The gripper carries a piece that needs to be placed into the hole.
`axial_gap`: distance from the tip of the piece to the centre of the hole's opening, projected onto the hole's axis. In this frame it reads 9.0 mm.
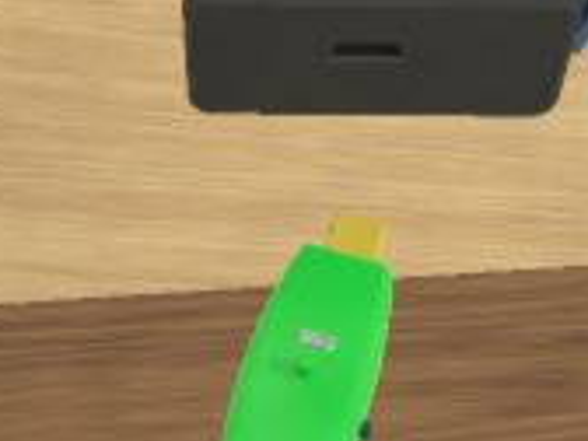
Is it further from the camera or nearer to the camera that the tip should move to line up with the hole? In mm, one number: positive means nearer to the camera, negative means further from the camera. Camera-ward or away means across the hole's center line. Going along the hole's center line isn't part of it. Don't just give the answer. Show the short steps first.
Tip at (360, 219), hole at (366, 52)
Gap along the axis ≈ 9.0 mm
Pushed straight in, it lands at (358, 158)
Its miss has a component of 105.5 px further from the camera
Scale that way ≈ 5.52 px/mm
Offset = 105.5 / 5.52 = 19.1 mm
Final answer: 19.1

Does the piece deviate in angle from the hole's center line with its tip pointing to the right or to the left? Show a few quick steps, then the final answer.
Tip at (360, 219)
20 mm back along its center line: (312, 363)
If it were straight, that would be at (366, 370)
The difference has a component of 53.2 px to the left
At about 9.11 px/mm, that's 53.2 / 9.11 = 5.8 mm
Its back end leans asin(5.8 / 20) = 17° that way, so its tip points to the right
Final answer: Right

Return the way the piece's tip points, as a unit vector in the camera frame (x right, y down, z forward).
[0.30, -0.81, 0.50]

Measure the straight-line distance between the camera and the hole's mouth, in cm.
15.5 cm

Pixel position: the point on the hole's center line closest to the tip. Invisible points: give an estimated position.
(369, 116)
